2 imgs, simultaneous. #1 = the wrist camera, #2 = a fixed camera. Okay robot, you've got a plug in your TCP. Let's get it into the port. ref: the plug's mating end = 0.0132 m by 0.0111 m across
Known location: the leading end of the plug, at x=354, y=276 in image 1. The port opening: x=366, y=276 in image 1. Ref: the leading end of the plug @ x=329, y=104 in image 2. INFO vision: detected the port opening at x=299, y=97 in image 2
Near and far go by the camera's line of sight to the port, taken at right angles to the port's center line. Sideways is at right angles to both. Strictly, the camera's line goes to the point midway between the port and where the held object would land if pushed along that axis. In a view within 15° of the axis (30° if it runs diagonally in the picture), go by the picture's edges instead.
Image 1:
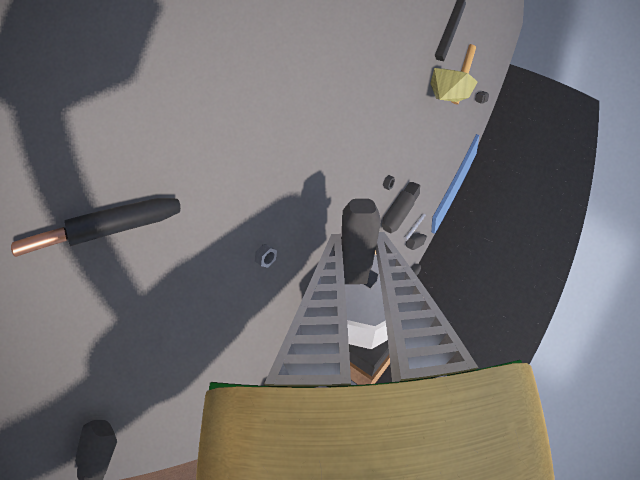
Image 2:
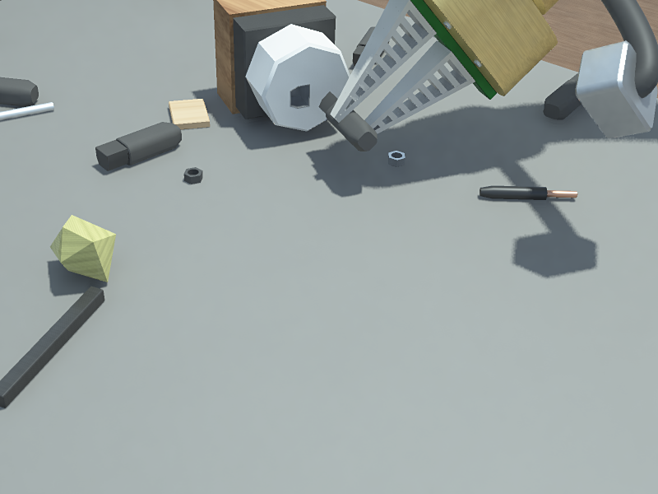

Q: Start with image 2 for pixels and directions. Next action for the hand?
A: Tilt the plug's back end 2.6 degrees to the far side, pivoting on its leading end. Twist it 40.8 degrees clockwise, as seen from its back end. Shift the plug 10.4 mm left and 8.1 mm to the near side. Then push it straight in.
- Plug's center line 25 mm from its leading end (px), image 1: x=357, y=247
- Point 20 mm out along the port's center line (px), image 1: x=368, y=255
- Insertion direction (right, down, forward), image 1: [0.07, 0.69, 0.72]
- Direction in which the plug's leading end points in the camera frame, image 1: [0.02, 0.66, 0.75]
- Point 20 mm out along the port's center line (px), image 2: x=312, y=112
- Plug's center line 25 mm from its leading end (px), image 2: x=347, y=121
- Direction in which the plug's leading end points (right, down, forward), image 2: [-0.40, -0.51, 0.76]
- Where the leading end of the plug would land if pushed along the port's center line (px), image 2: x=320, y=93
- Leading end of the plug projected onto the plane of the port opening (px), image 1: x=353, y=290
